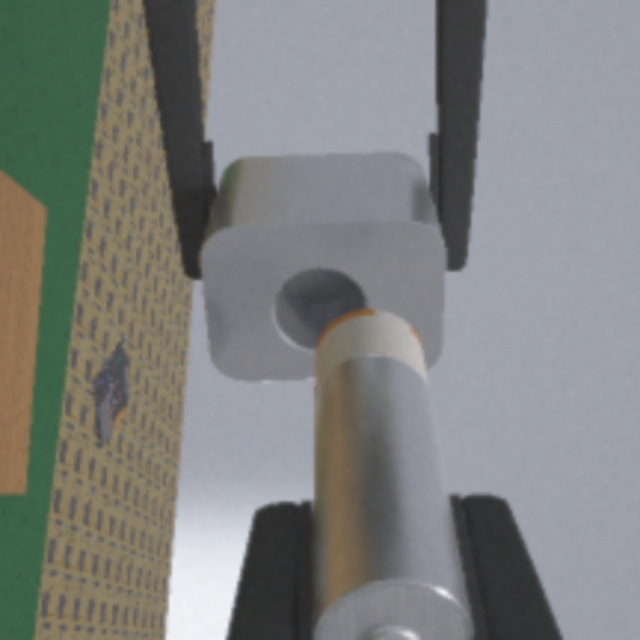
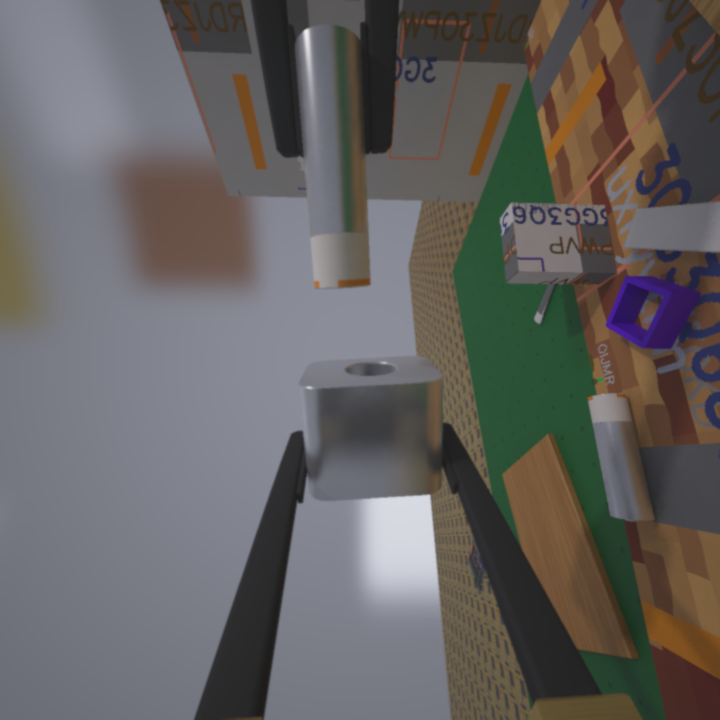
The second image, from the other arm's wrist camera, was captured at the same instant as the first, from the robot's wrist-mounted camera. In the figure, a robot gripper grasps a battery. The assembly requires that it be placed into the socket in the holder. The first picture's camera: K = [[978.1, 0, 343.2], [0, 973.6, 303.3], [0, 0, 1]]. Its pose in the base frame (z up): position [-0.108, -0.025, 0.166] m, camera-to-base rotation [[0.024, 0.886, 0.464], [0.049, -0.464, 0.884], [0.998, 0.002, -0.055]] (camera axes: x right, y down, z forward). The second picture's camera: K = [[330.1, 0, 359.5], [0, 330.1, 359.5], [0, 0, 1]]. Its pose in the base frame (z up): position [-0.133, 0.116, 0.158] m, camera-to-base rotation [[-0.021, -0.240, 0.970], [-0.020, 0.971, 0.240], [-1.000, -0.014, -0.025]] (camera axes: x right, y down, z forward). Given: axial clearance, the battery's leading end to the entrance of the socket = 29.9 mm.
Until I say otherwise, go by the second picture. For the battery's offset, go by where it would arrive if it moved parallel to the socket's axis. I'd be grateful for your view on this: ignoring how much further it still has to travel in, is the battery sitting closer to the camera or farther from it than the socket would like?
closer
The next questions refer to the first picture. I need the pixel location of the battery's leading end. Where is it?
(368, 355)
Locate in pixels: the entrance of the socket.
(320, 311)
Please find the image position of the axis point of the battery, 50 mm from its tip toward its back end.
(385, 553)
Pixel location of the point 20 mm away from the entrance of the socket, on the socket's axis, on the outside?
(320, 362)
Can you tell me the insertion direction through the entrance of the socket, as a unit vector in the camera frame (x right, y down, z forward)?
[-0.02, -0.46, 0.89]
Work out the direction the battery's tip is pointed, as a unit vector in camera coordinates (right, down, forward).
[-0.02, -0.45, 0.89]
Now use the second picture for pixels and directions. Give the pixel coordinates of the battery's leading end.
(342, 287)
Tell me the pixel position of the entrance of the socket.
(371, 368)
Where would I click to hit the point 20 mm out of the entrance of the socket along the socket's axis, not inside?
(368, 313)
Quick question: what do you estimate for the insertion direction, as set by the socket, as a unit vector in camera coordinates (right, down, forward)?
[0.05, 0.97, 0.24]
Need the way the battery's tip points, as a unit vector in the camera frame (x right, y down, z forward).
[0.05, 0.97, 0.25]
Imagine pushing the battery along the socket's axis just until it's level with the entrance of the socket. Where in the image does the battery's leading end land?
(348, 374)
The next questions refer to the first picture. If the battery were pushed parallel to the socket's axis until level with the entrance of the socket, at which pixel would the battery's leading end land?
(362, 279)
